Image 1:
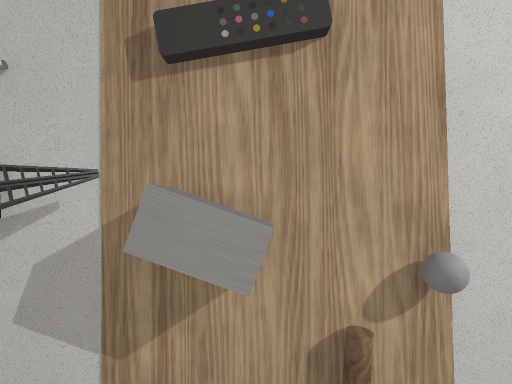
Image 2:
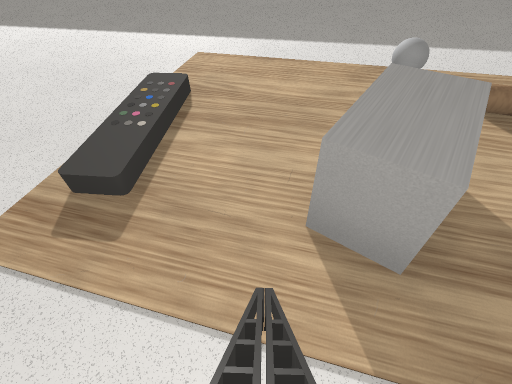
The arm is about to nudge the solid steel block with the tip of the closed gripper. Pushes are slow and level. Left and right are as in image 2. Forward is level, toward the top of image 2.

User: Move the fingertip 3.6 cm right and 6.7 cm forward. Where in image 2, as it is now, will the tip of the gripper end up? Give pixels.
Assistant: (321, 183)

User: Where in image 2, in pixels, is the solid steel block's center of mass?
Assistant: (395, 156)

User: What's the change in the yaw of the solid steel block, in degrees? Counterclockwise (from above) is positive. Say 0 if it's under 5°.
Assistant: -8
